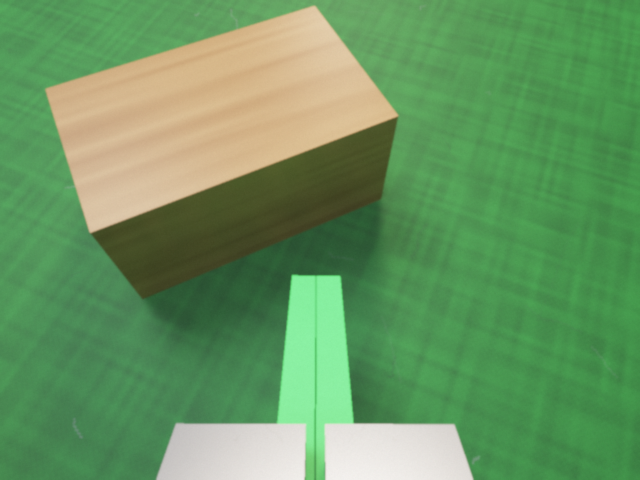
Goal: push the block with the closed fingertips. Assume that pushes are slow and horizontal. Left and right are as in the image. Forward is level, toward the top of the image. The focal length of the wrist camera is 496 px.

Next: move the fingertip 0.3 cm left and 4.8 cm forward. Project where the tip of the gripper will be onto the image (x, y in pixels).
(306, 143)

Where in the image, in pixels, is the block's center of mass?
(230, 149)

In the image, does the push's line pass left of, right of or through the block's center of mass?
Right of it

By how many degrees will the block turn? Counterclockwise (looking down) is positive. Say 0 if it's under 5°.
28

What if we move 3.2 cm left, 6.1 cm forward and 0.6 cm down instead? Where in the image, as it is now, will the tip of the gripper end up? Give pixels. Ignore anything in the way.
(206, 119)

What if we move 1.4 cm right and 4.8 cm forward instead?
(368, 142)
